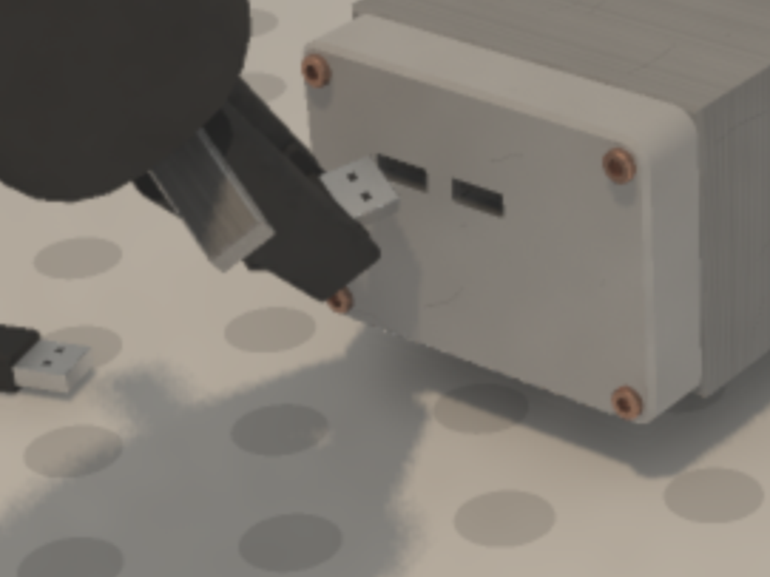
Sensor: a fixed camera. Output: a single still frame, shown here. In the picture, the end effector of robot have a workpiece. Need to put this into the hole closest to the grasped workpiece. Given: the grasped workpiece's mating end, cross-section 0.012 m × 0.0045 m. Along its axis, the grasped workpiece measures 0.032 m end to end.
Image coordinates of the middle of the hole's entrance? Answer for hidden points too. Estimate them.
(402, 173)
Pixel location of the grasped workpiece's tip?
(384, 182)
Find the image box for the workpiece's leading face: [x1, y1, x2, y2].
[368, 153, 400, 211]
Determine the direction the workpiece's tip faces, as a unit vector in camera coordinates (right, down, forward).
[0.82, -0.42, 0.38]
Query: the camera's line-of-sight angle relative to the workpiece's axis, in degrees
71°
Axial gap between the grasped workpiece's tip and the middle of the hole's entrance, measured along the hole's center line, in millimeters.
4.0 mm
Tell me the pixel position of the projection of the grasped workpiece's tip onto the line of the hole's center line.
(388, 181)
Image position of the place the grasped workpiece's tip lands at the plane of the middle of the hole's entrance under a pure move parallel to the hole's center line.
(398, 174)
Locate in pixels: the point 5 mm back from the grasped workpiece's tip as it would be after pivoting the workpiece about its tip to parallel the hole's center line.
(367, 192)
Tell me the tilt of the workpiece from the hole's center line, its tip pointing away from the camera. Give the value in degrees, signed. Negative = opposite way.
-22
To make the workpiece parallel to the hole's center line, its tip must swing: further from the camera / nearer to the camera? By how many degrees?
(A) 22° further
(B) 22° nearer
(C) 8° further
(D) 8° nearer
A
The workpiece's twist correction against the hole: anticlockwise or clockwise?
The twist correction is anticlockwise.
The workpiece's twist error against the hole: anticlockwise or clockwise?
The twist error is clockwise.
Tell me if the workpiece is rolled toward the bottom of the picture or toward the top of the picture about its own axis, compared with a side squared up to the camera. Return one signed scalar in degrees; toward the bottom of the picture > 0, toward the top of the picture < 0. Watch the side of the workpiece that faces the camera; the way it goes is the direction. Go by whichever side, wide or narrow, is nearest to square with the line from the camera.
-33
